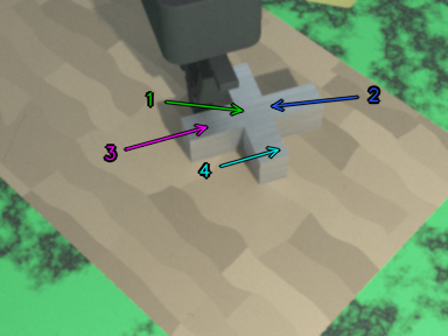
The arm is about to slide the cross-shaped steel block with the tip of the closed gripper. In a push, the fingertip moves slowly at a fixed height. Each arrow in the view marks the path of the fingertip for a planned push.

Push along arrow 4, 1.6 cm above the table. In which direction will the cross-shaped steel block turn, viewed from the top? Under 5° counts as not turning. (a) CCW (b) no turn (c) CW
a
